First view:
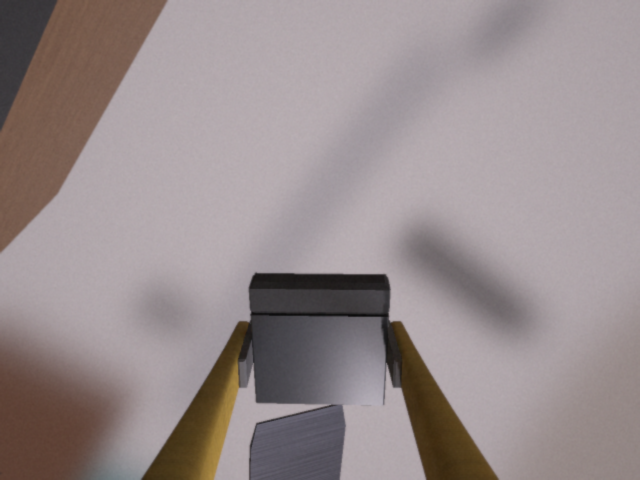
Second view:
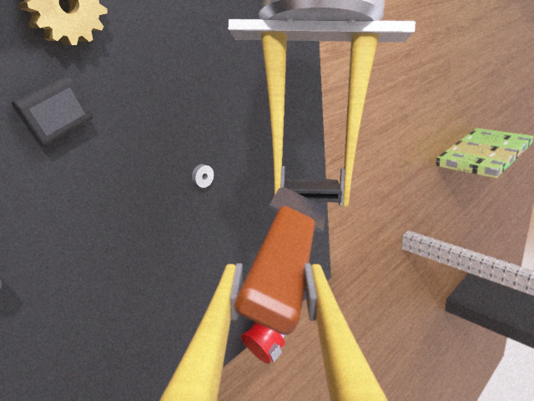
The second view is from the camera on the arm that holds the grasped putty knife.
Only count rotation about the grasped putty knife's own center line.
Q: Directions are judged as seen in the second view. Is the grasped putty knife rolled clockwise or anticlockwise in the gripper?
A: clockwise
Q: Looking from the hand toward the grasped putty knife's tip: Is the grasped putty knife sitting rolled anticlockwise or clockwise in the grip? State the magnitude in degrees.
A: clockwise, 24°
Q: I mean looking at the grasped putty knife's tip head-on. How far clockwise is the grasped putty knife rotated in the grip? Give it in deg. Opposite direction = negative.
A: -24
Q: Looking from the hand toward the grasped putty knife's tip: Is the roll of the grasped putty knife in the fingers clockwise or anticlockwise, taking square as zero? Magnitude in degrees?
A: clockwise, 24°
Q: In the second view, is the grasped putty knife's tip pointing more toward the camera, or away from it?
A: away
